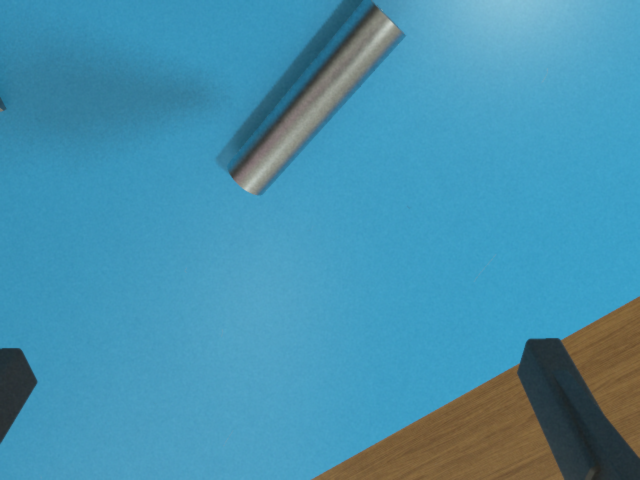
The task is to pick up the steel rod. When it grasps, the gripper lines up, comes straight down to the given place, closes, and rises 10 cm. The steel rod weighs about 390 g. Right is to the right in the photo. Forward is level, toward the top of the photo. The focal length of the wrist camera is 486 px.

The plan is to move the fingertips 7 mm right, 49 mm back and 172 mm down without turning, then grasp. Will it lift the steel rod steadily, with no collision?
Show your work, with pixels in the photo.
Open fingertips: (225, 188) and (404, 184)
Their height above the table: 8 mm
Way in: clear.
The fingers overlap it by 15 mm from their tips.
They only catch its edge, so the first finger pushes it aside.
Answer: No
